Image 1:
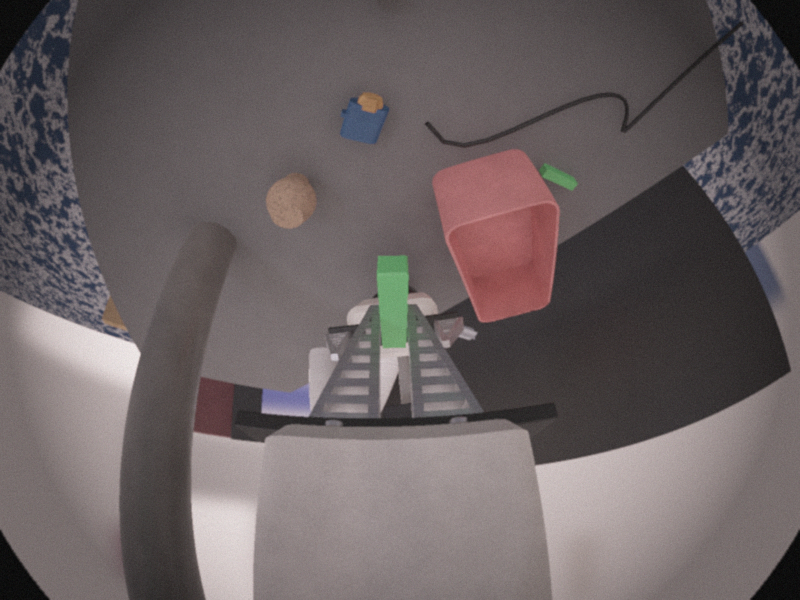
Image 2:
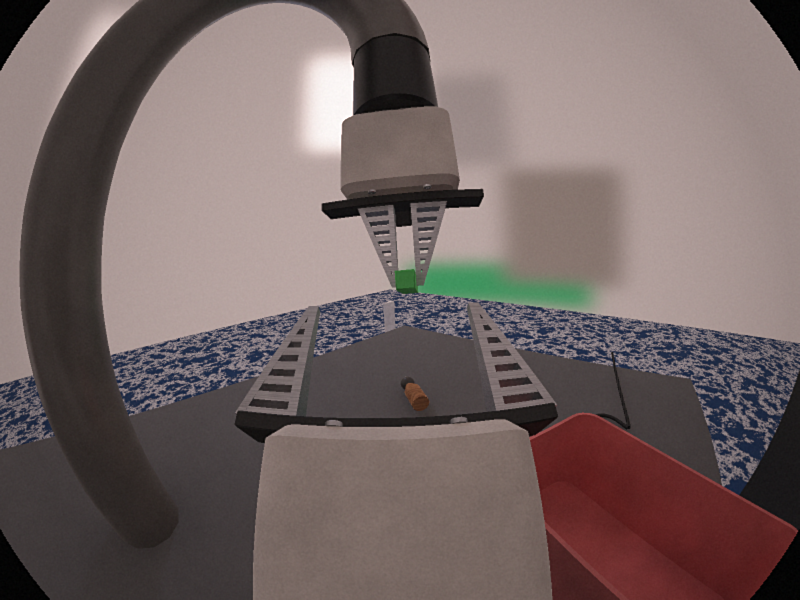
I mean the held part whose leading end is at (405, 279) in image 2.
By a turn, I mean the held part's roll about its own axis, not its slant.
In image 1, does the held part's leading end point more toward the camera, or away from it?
Away

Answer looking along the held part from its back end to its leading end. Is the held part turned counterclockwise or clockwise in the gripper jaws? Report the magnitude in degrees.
1° clockwise
